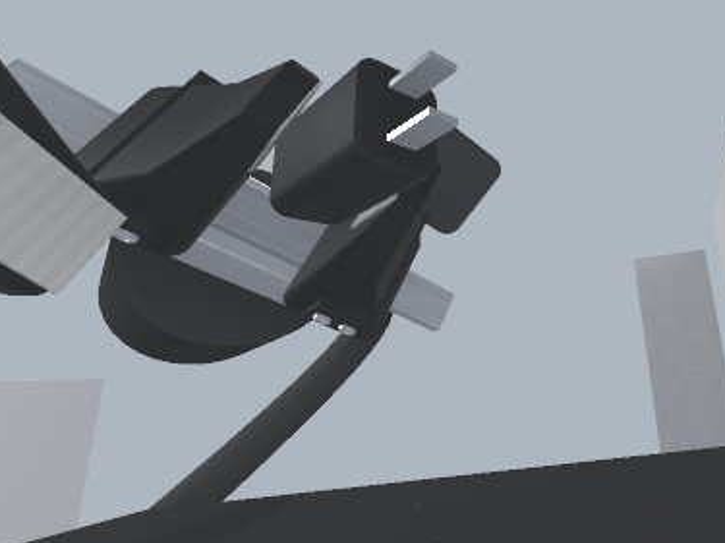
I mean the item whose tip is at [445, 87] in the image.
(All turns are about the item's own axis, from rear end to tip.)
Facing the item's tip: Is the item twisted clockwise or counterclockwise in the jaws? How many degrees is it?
Counterclockwise, 25 deg
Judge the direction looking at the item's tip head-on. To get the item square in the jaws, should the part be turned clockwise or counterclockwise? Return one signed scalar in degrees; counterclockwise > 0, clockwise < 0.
-25
